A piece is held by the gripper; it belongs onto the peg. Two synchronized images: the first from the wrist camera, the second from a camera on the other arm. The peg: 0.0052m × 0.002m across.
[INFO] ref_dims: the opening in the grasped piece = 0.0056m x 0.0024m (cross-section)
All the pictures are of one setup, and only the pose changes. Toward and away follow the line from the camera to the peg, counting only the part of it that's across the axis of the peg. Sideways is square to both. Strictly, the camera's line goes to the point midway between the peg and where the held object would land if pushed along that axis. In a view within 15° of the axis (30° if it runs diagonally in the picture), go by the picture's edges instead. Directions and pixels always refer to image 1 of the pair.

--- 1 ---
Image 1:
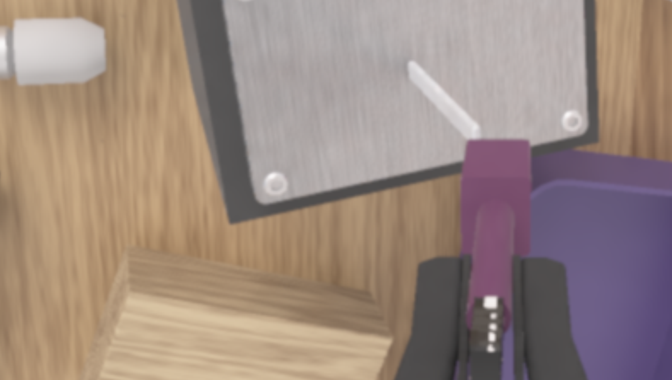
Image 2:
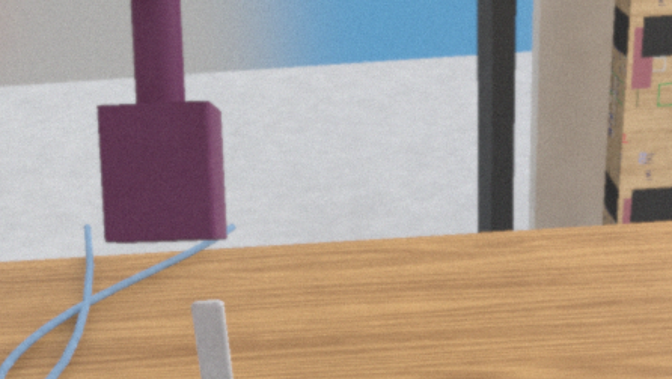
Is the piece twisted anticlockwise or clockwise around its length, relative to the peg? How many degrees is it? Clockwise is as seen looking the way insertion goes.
clockwise, 4 degrees
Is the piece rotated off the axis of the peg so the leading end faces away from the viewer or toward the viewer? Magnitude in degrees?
away, 15 degrees
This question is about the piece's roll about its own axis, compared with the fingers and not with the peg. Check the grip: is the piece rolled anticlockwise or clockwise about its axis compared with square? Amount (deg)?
0 degrees
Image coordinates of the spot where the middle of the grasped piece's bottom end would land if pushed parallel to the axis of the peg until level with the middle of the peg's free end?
(480, 156)

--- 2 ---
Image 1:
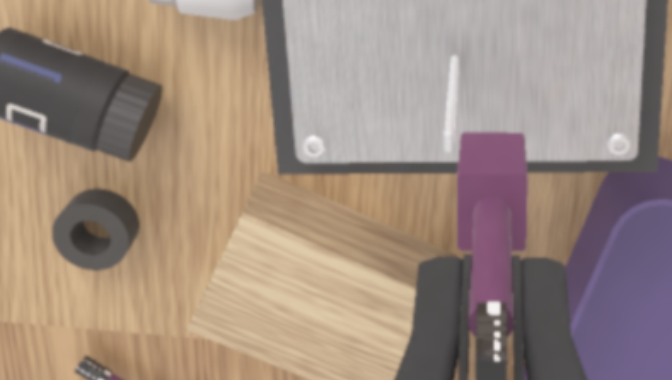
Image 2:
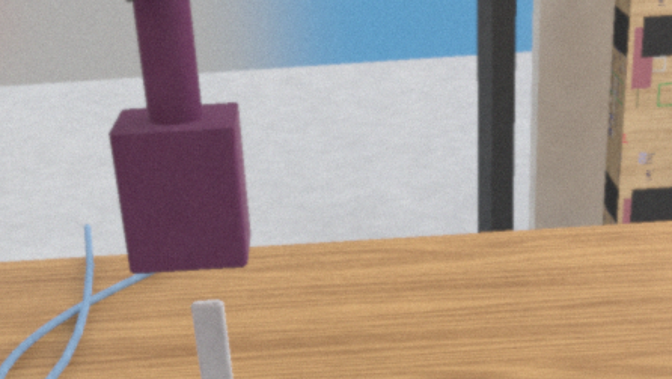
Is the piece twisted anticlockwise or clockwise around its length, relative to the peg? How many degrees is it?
clockwise, 1 degree
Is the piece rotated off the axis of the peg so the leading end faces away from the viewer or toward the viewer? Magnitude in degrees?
away, 1 degree
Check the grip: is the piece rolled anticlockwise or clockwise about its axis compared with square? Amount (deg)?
0 degrees
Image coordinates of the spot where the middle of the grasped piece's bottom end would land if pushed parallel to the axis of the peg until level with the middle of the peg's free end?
(491, 143)

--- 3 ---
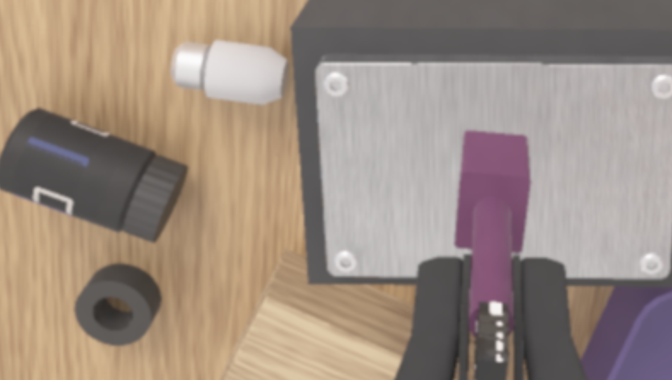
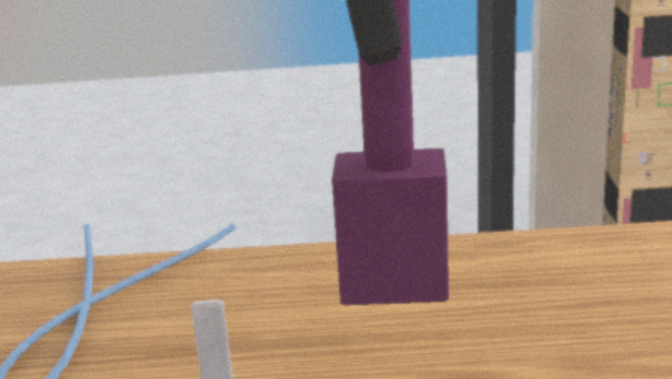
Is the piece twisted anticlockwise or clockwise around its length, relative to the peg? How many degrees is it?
clockwise, 5 degrees
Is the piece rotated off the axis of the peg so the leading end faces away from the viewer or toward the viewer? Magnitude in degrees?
0 degrees
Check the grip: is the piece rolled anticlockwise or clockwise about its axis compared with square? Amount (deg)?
clockwise, 5 degrees
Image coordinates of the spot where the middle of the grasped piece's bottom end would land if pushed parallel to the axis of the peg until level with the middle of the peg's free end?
(492, 166)

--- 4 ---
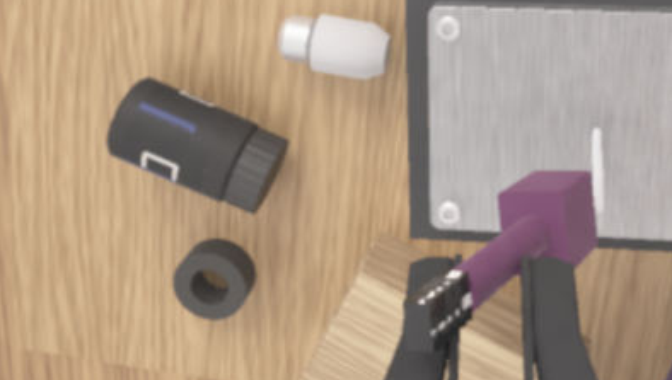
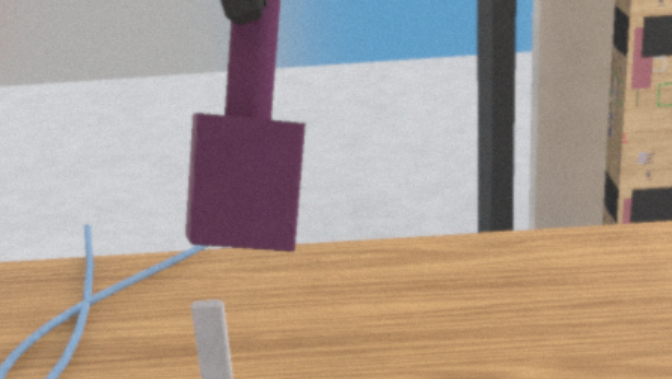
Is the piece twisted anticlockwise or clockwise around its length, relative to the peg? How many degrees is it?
anticlockwise, 9 degrees
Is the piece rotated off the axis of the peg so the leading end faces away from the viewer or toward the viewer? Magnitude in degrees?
away, 10 degrees
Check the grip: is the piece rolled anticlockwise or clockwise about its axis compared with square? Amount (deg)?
anticlockwise, 6 degrees
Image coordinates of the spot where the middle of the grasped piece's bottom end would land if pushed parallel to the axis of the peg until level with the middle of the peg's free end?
(565, 196)
